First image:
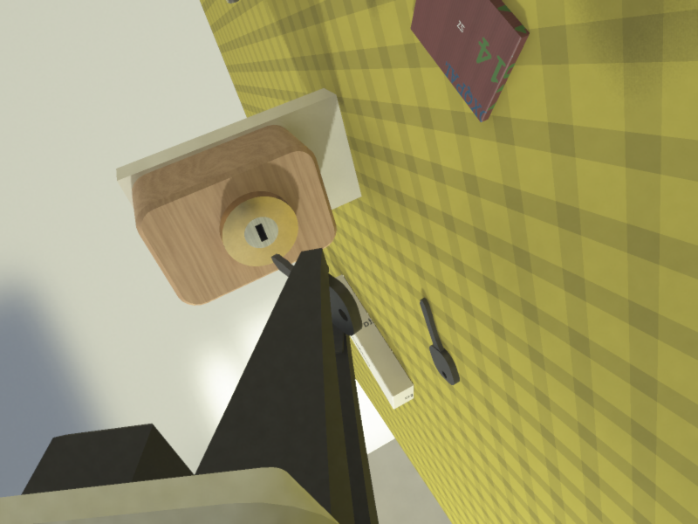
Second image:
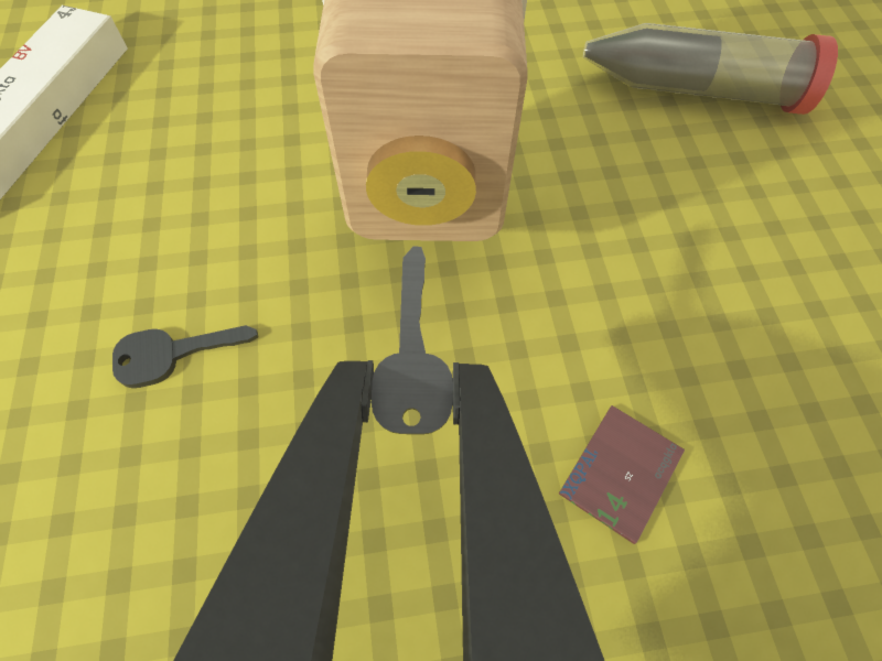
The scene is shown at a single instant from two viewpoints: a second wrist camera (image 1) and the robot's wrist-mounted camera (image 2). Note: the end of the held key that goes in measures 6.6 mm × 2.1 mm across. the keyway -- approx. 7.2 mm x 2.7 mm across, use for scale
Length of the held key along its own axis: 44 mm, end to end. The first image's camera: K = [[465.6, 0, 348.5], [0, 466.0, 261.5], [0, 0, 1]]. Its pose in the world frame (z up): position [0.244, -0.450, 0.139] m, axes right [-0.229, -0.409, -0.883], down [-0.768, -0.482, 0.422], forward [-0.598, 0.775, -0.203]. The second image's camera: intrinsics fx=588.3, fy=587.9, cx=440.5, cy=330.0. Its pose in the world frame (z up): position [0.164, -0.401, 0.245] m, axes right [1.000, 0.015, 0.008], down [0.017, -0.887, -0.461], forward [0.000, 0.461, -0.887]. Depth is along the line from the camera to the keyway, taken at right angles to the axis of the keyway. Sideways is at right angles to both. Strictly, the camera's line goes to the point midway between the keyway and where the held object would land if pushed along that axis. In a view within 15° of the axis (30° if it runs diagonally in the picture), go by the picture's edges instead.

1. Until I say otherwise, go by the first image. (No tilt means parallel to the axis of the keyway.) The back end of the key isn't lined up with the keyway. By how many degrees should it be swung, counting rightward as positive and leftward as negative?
-13°
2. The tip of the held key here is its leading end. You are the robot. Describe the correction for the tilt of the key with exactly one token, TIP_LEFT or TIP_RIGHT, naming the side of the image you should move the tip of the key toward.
TIP_RIGHT
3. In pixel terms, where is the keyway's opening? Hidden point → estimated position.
(261, 232)
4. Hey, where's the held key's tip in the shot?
(274, 257)
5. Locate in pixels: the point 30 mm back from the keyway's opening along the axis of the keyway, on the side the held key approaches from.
(286, 273)
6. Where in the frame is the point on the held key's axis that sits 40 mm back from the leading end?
(346, 310)
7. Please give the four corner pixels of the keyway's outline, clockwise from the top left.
(254, 226), (261, 223), (268, 239), (261, 242)
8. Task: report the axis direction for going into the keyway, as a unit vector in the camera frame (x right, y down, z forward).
[-0.41, -0.48, 0.77]
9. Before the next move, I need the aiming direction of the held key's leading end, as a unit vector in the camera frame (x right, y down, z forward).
[-0.61, -0.37, 0.70]
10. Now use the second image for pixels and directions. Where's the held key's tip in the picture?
(417, 248)
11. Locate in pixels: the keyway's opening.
(420, 191)
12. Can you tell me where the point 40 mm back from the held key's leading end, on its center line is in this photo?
(411, 414)
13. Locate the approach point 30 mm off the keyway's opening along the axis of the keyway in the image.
(416, 291)
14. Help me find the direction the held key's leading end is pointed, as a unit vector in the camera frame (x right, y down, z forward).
[0.02, -0.97, 0.24]
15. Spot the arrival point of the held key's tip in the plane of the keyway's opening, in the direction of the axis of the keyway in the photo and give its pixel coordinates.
(419, 189)
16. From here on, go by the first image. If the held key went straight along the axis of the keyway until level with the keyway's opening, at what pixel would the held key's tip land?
(260, 234)
